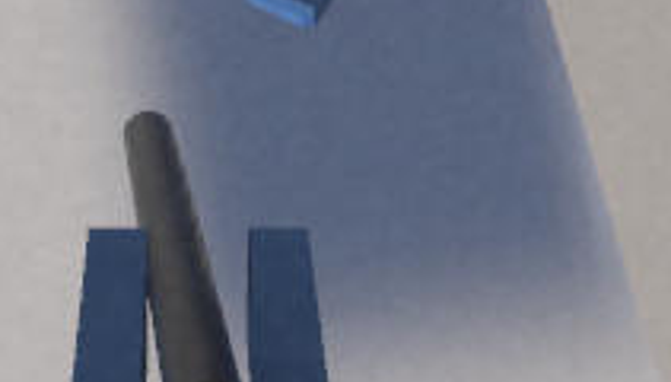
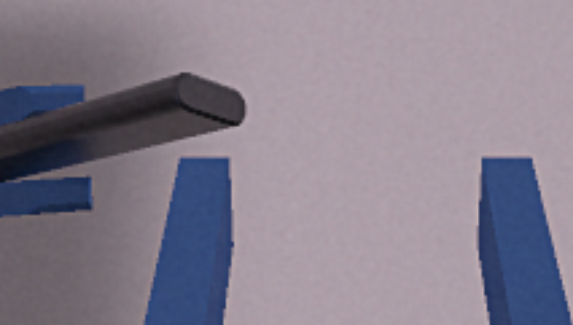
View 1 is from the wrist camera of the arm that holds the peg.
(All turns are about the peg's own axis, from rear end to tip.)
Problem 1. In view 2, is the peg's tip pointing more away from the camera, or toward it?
Toward
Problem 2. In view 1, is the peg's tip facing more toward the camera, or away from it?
Away
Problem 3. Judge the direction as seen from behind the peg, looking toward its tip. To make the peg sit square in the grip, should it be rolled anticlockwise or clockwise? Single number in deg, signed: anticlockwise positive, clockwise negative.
-16
